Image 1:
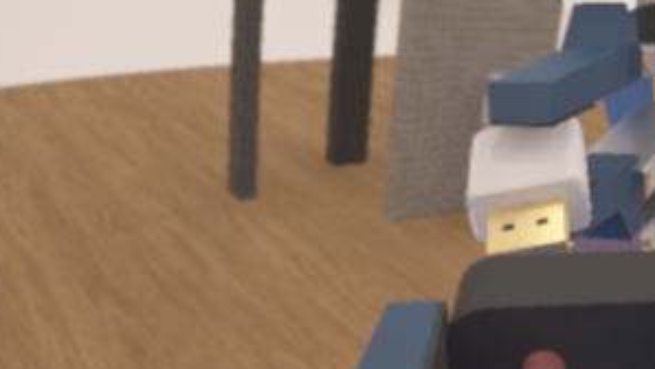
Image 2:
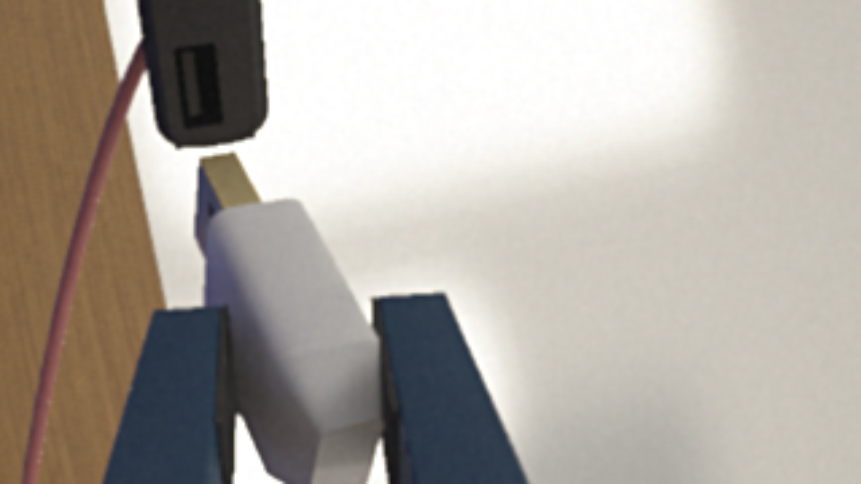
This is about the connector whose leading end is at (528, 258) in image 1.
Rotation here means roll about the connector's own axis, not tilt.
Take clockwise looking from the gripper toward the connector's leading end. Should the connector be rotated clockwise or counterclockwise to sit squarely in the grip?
counterclockwise
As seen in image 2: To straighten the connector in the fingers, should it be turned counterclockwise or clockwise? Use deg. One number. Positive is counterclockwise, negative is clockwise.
9
